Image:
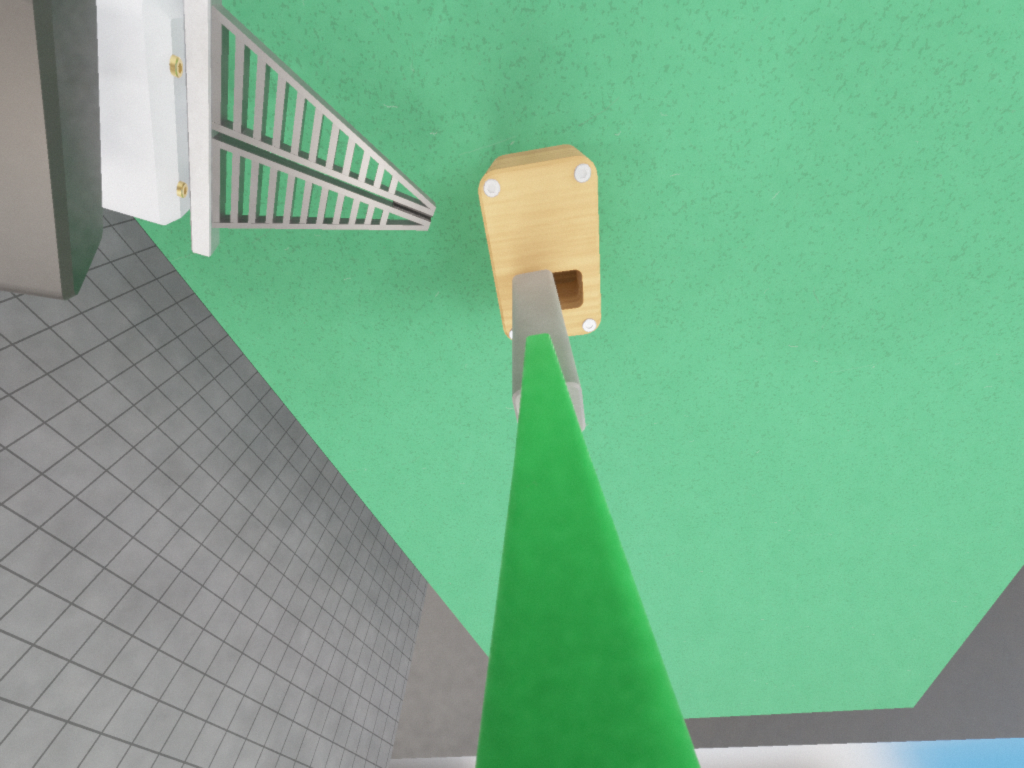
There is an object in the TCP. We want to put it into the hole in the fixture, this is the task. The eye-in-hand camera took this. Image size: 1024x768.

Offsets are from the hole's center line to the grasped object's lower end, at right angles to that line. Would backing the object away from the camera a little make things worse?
No
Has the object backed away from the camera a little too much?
No
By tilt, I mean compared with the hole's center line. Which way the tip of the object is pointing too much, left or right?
It points too much to the left.
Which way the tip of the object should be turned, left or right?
It should be turned to the right.
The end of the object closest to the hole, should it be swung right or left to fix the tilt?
It should be swung right.
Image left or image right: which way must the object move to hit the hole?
Image right
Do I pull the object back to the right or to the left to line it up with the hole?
right
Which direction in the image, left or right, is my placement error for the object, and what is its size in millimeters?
Left, 11.7 mm
